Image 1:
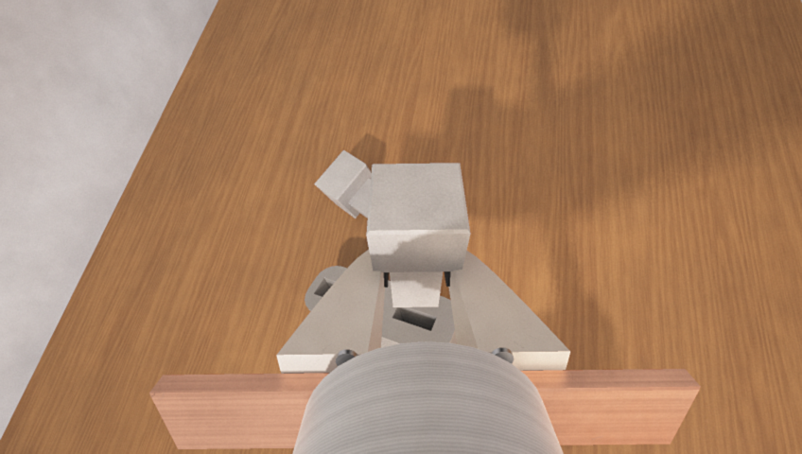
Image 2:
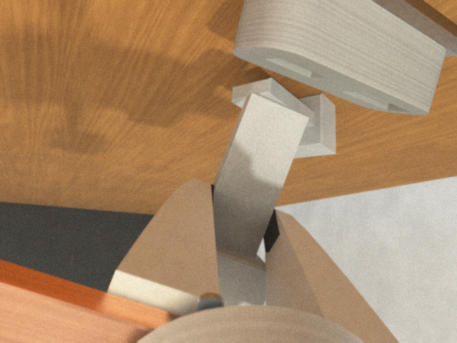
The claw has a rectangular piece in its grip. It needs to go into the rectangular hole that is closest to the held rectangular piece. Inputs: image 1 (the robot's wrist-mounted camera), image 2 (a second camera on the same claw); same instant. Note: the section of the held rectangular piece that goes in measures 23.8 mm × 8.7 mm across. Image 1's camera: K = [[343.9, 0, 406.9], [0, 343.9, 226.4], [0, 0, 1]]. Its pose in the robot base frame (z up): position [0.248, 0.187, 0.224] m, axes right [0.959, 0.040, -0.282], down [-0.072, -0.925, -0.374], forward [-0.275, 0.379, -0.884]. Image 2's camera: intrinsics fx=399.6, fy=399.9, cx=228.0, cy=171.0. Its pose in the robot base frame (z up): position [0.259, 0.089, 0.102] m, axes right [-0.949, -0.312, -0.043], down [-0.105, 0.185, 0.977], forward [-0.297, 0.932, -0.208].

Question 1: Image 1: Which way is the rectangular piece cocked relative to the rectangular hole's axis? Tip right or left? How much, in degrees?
7 deg left

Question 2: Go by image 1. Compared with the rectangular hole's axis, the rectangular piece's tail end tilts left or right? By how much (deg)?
7 deg right

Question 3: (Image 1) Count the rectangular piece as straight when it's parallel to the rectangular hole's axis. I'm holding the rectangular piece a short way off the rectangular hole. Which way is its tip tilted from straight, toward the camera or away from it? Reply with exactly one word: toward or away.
away

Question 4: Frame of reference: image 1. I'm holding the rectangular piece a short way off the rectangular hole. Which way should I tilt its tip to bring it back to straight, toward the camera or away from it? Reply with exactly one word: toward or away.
toward

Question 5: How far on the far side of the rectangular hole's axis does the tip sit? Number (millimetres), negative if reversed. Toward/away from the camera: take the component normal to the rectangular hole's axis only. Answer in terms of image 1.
+1.8

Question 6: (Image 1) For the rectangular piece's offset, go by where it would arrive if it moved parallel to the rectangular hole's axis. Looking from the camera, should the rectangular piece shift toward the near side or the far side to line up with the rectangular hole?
Near side

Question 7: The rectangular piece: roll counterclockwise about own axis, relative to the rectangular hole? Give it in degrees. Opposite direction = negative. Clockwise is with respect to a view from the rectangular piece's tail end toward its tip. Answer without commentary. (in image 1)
+24

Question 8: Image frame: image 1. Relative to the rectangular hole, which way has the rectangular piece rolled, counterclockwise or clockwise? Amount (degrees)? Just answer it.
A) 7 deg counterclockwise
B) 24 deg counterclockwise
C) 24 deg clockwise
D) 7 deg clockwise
B
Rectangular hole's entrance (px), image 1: (414, 317)
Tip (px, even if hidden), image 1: (415, 300)
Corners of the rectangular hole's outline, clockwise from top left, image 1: (398, 304), (437, 316), (431, 331), (391, 317)
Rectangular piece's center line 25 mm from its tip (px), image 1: (415, 277)
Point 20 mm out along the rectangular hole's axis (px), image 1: (408, 299)
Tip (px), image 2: (278, 104)
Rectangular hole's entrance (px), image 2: (296, 68)
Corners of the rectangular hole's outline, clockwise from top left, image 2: (264, 59), (280, 58), (326, 77), (310, 77)
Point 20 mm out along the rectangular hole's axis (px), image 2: (283, 120)
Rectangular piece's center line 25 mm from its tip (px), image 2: (254, 165)
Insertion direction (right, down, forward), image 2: [0.24, -0.97, -0.08]
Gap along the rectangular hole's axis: 14.2 mm
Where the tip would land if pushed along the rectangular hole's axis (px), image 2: (287, 67)
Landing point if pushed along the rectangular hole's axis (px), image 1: (418, 312)
